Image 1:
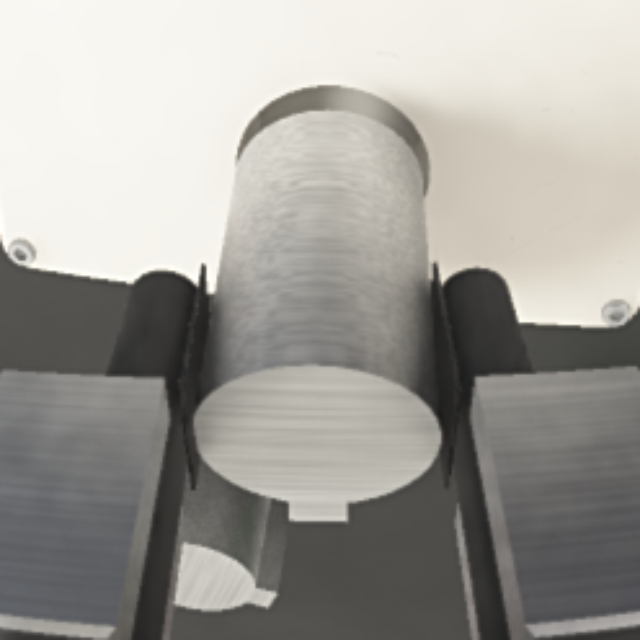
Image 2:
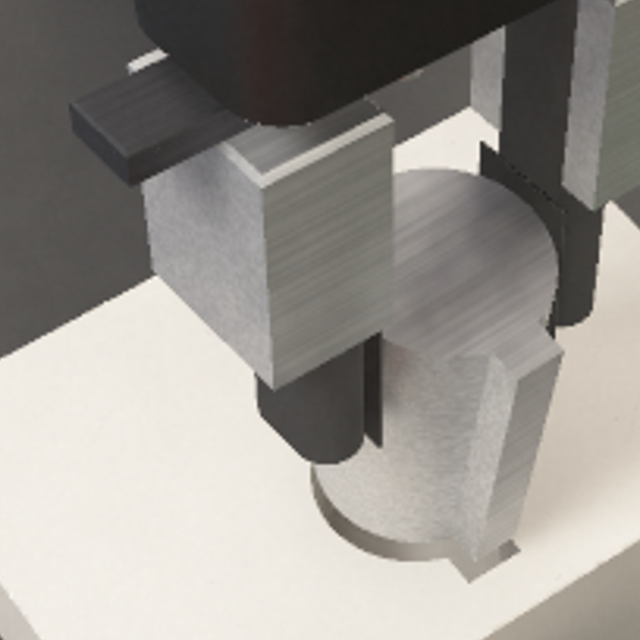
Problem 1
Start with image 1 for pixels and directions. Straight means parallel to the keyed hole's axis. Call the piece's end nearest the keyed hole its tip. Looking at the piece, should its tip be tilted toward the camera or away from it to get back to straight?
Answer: away

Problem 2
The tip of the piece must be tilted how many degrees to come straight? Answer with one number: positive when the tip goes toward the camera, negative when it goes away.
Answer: -6°

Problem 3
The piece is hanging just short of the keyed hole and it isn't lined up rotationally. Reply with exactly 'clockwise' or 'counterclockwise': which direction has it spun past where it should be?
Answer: counterclockwise

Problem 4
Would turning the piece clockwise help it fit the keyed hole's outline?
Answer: Yes.

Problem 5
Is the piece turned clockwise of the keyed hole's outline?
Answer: No.

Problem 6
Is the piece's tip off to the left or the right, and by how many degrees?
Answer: The left, 4°

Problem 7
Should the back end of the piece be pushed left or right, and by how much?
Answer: Left, 4°
